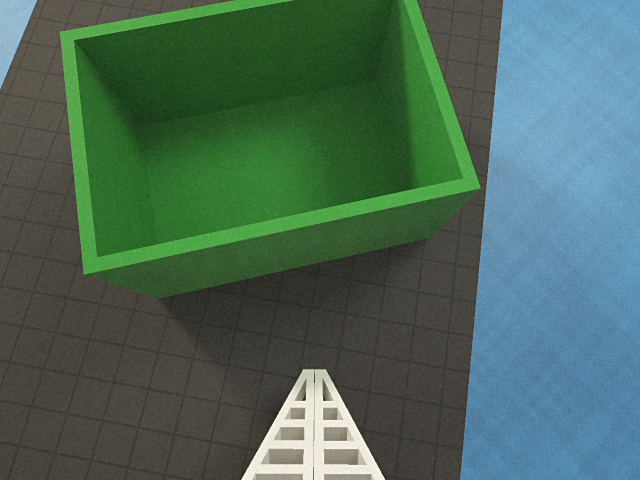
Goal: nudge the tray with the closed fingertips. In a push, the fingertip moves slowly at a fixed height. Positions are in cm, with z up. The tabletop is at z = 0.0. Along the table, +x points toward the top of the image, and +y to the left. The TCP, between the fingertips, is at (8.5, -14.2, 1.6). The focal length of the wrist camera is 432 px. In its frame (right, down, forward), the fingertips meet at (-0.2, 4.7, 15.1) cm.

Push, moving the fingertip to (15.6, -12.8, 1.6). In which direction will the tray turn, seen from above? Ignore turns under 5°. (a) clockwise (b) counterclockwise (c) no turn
c

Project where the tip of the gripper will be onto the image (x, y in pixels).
(279, 184)

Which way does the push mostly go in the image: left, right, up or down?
up
